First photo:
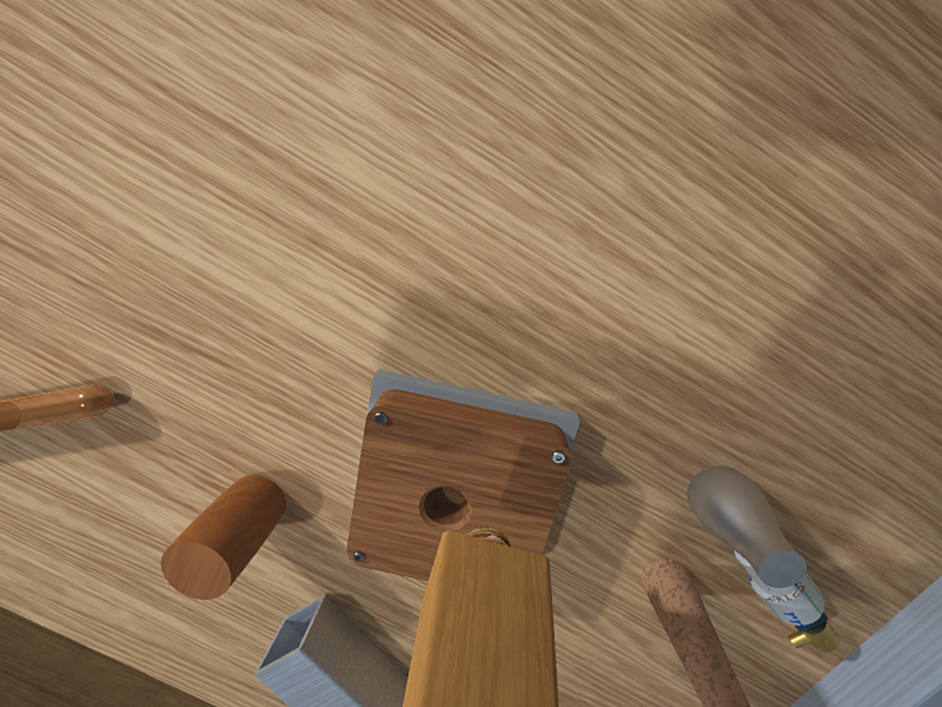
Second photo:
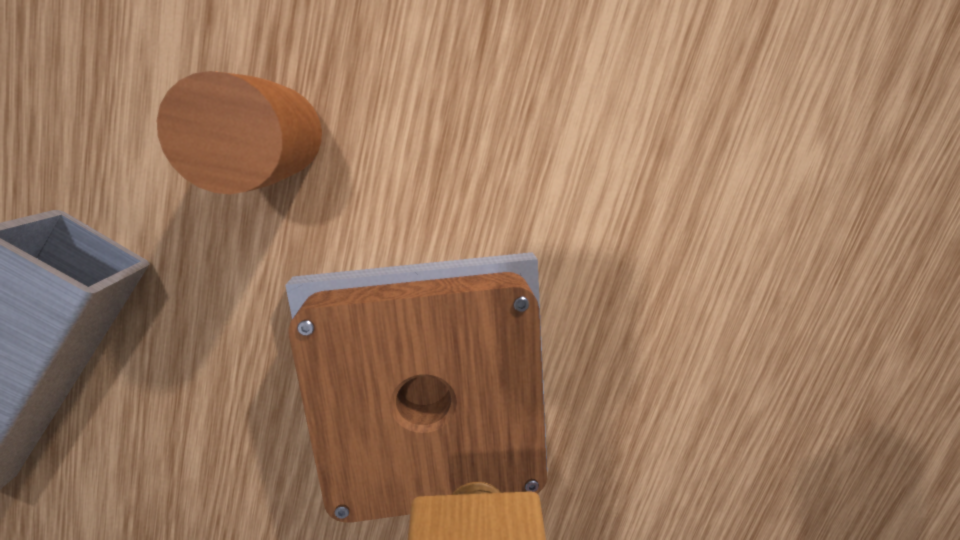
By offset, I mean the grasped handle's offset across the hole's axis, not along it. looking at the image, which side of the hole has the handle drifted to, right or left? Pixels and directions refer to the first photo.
right
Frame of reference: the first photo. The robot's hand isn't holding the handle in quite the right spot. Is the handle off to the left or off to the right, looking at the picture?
It's off to the right.
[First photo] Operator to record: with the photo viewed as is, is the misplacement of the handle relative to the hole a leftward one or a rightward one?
Rightward
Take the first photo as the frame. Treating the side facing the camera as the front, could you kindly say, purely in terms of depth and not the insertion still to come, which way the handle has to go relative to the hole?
Toward the back
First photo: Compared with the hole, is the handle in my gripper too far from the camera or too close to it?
It's too close to the camera.
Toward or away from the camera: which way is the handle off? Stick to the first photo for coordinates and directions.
Toward the camera
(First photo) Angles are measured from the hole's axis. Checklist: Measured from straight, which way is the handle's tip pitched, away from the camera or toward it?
The tip is pitched 4° toward the camera.
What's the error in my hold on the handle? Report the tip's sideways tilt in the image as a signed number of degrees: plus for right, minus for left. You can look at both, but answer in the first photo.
2°
